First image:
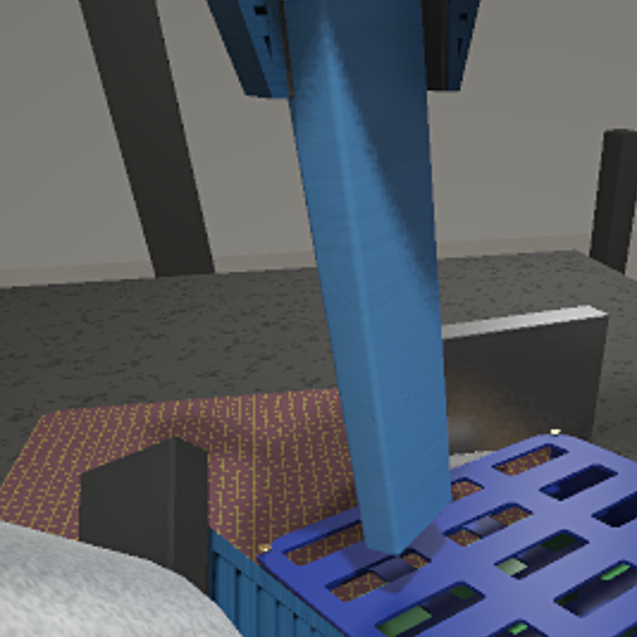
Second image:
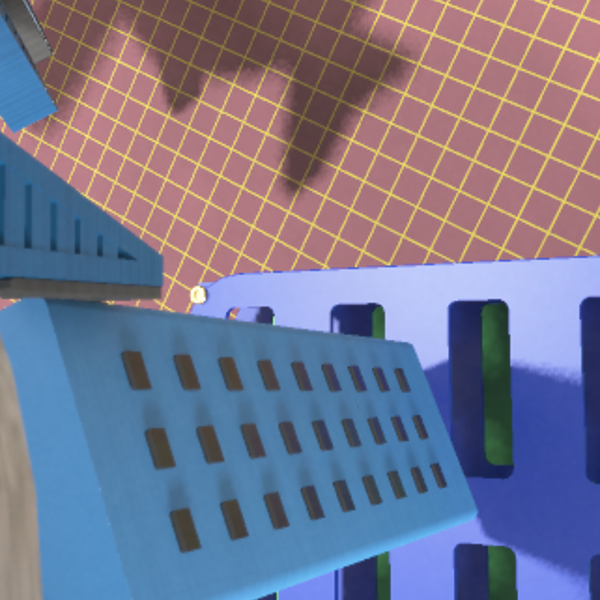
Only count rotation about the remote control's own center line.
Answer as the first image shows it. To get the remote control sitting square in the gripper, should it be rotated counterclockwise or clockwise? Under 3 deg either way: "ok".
clockwise
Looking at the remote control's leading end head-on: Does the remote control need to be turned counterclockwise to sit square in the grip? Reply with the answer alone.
yes
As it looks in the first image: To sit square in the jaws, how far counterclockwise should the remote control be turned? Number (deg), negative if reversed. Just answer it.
-22
